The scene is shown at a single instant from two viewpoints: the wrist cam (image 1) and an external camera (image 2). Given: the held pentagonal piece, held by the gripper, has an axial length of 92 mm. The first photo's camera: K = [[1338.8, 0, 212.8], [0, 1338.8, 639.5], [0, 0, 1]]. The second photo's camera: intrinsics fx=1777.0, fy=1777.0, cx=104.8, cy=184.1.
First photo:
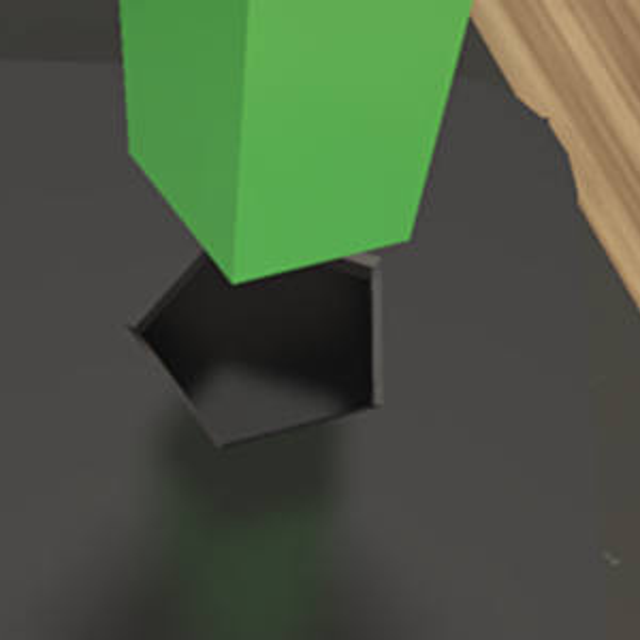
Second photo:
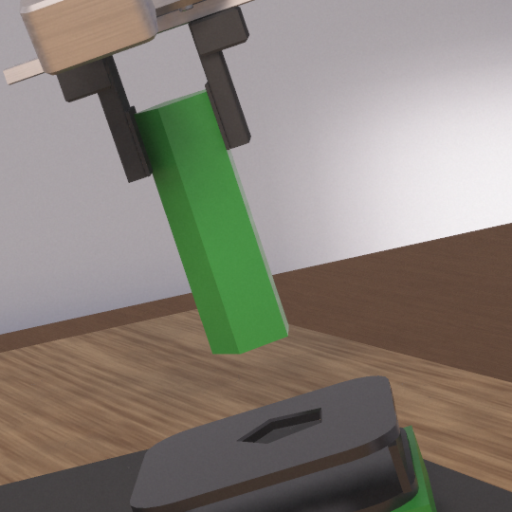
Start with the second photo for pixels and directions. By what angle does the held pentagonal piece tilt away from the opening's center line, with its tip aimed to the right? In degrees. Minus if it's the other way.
0

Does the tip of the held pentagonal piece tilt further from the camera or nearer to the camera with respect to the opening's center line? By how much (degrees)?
0 degrees

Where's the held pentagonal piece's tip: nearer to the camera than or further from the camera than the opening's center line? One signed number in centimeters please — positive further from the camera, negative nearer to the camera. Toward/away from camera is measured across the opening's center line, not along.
0.0
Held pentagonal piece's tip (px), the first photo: [283, 158]
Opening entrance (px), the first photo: [266, 327]
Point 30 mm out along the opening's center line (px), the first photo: [281, 178]
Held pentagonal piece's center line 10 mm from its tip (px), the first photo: [290, 91]
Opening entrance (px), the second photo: [283, 426]
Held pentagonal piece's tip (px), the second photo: [254, 341]
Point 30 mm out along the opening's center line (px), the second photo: [256, 349]
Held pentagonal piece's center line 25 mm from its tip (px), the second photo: [232, 276]
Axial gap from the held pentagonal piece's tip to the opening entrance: 3.3 cm
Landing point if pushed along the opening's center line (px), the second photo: [283, 426]
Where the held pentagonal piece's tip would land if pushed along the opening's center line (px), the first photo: [267, 325]

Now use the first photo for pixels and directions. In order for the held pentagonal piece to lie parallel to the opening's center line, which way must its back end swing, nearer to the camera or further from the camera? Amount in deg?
0 degrees
